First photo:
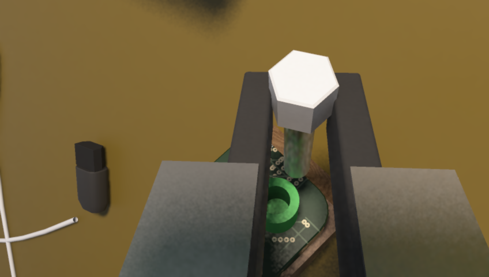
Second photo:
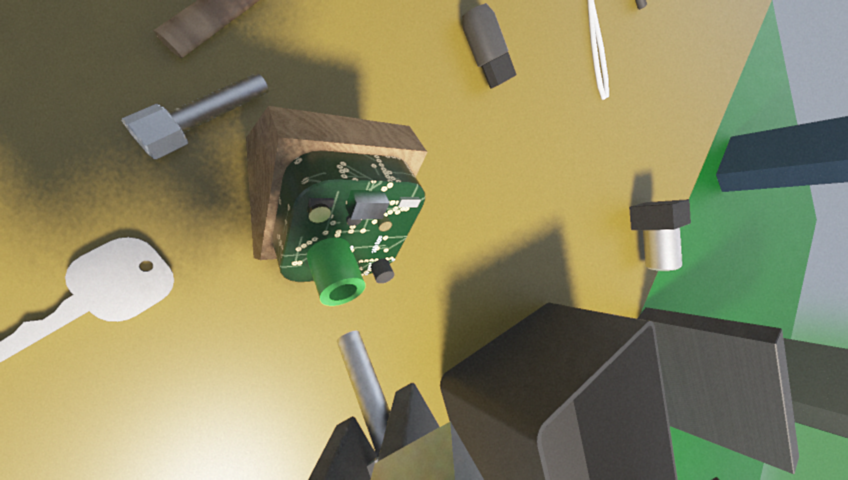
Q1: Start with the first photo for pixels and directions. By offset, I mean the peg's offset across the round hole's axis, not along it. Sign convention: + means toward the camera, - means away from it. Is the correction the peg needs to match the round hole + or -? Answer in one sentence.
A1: The correction is +.
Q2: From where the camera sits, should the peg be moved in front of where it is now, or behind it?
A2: in front
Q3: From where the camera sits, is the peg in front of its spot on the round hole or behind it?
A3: behind
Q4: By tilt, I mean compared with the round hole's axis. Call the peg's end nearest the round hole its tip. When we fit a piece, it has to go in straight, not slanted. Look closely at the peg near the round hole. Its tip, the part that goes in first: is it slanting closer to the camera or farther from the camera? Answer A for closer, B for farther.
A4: A
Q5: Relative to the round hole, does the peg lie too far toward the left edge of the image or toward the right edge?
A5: It lies too far toward the right edge.
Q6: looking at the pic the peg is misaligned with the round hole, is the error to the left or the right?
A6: to the right
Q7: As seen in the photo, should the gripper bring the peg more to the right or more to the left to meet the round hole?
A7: It should bring it more to the left.
